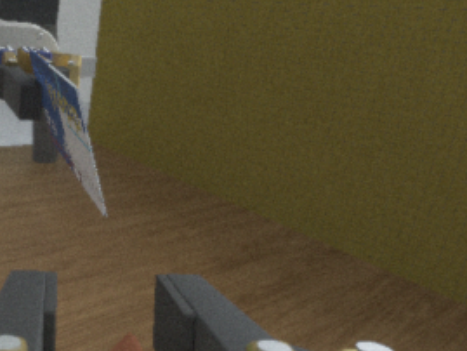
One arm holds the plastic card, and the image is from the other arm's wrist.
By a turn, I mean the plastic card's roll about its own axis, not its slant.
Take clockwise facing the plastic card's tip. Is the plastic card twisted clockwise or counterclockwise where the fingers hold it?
Counterclockwise
